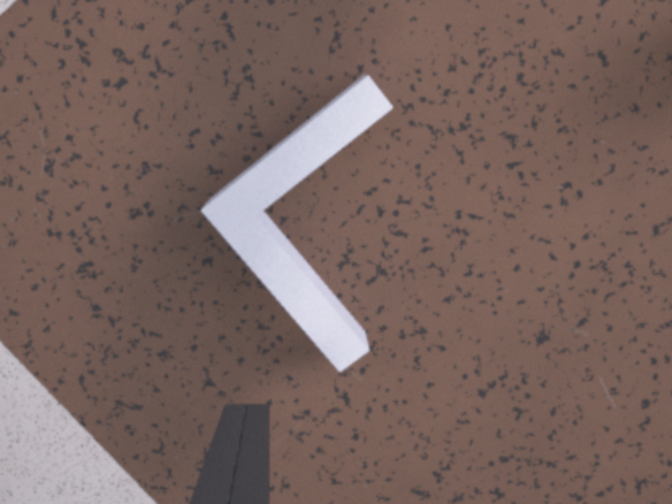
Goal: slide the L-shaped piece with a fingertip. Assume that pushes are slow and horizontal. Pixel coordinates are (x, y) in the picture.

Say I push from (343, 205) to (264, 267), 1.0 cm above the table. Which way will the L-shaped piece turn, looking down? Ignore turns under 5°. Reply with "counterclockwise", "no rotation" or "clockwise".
clockwise

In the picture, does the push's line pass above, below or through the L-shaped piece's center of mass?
Below it

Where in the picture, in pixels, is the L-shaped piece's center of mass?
(297, 219)

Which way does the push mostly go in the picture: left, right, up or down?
left
